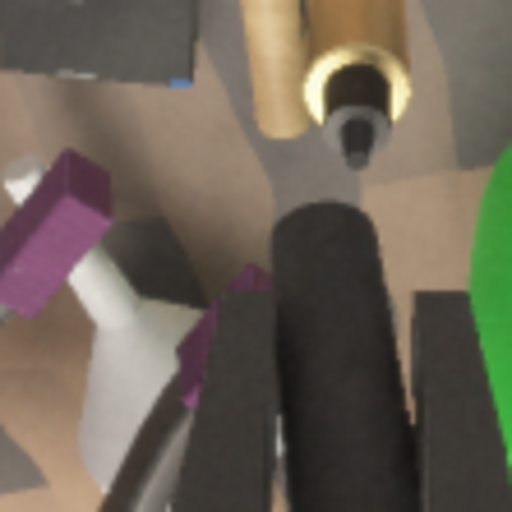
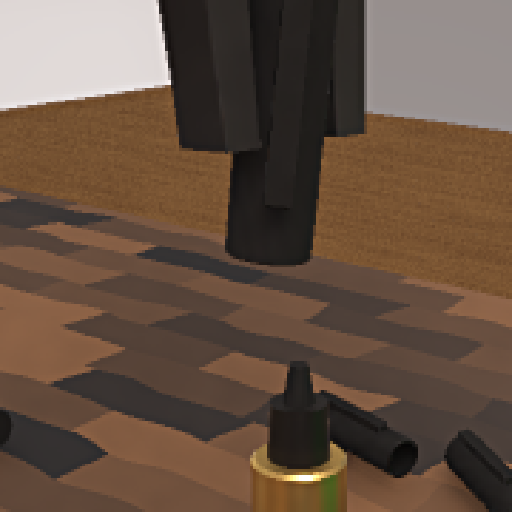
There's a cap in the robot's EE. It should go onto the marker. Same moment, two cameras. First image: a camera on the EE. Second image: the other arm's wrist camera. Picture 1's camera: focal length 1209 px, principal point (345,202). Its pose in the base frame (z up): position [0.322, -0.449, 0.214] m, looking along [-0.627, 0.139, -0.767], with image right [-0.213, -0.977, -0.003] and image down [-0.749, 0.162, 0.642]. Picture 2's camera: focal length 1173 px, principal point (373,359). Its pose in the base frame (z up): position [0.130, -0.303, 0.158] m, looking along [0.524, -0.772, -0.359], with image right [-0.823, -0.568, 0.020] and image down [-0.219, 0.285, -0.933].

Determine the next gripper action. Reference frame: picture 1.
Swing the cap's back end 6° left, pivoting on its leading end. Move the cap 4.0 mm right and 2.0 mm away from the camera. Then guide it straight on.
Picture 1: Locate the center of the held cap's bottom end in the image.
(323,239)
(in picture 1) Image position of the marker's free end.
(357,161)
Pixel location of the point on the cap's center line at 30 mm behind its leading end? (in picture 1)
(351,457)
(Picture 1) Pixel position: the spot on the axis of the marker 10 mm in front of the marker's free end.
(358,213)
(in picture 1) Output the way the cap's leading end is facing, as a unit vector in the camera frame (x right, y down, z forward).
[-0.10, -0.66, 0.74]
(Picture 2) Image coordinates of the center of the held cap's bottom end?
(267,254)
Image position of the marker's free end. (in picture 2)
(299,364)
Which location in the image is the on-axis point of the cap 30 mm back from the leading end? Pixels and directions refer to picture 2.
(288,37)
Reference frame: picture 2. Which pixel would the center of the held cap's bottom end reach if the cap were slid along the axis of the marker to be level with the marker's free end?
(269,366)
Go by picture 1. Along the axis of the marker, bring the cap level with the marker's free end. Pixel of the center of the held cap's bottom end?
(325,148)
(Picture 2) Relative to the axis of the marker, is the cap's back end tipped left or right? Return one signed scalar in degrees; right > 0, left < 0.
6
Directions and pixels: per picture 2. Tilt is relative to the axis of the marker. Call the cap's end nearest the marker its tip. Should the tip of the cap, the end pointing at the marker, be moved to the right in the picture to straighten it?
Yes
